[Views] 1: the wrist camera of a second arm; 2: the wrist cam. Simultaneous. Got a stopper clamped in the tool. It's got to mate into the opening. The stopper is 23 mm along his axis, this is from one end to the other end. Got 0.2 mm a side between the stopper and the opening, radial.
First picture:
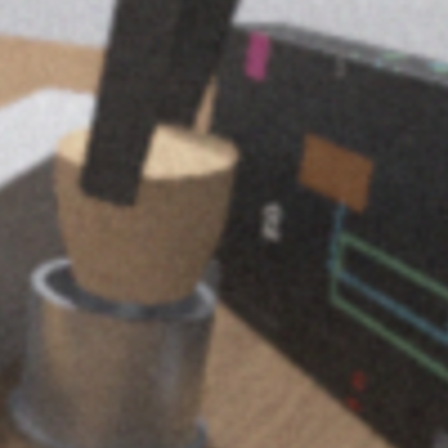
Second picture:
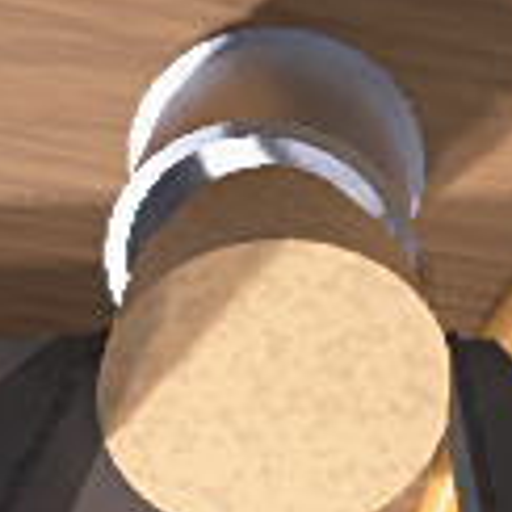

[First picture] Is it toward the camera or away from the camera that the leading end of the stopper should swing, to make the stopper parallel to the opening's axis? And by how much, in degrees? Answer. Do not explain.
toward, 5.2 degrees
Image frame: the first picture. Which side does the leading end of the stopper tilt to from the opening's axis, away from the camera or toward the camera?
away
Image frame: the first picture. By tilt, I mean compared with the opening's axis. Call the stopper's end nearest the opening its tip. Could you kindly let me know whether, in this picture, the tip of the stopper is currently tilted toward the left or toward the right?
The tip is tilted toward the right.
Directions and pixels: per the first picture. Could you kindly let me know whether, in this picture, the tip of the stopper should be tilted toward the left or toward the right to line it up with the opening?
The tip should be tilted toward the left.
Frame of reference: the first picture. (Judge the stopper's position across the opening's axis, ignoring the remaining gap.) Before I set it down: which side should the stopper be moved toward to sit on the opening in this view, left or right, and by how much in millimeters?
Left, 1.7 millimeters
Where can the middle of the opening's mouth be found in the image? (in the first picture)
x=122, y=288
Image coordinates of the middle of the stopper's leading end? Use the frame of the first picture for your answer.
x=134, y=277
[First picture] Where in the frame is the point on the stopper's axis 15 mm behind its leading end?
x=140, y=195
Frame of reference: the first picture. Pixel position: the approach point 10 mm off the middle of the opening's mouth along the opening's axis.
x=129, y=233
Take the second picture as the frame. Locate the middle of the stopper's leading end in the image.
x=268, y=259
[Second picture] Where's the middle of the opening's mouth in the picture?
x=262, y=264
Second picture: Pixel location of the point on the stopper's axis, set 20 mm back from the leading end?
x=275, y=374
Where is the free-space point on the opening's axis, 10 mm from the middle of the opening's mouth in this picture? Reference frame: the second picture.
x=254, y=313
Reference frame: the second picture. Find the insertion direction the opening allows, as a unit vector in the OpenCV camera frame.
[0.00, -0.35, 0.94]
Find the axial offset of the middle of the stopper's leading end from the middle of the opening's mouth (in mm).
2.7 mm
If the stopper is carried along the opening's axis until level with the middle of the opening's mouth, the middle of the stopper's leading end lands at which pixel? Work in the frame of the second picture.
x=269, y=247
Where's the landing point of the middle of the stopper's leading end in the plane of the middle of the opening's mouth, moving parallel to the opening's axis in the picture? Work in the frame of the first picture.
x=132, y=292
